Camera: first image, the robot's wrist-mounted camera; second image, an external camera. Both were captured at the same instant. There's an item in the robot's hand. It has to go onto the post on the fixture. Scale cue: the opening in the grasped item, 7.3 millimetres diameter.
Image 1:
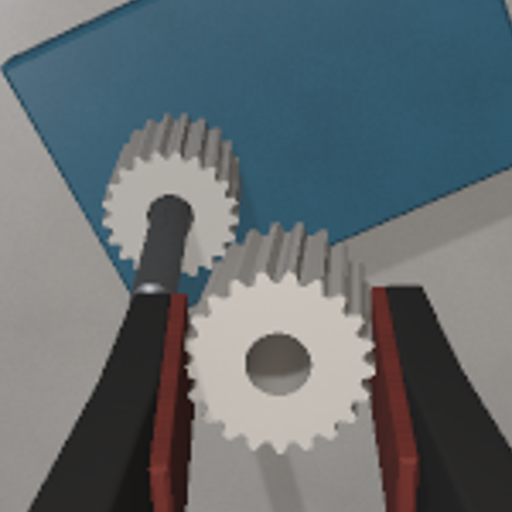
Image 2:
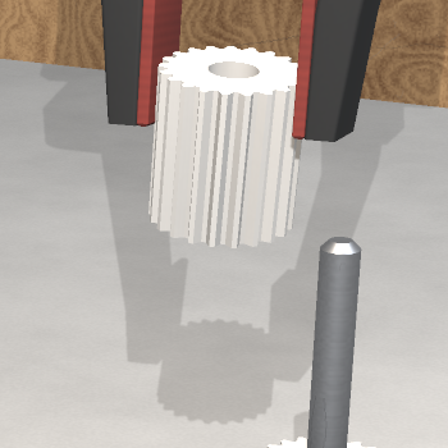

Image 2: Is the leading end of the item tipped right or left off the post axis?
left

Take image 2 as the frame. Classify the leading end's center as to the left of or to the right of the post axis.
left

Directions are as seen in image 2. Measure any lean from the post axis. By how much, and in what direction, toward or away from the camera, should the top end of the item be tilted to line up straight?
7° away from the camera

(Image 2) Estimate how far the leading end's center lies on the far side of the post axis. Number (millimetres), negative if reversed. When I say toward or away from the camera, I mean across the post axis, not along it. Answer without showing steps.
3

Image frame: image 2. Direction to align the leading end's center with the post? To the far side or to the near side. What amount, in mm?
near side, 3 mm
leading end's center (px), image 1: (289, 303)
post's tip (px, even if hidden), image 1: (151, 309)
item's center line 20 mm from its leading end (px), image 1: (279, 357)
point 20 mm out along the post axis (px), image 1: (135, 382)
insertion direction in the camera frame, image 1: [-0.06, -0.44, 0.90]
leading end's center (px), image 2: (220, 218)
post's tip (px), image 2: (341, 240)
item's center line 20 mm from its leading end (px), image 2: (232, 86)
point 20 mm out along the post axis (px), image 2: (350, 101)
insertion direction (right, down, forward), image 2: [0.00, 0.92, 0.39]
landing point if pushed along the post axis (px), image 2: (220, 230)
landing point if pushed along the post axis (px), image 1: (289, 297)
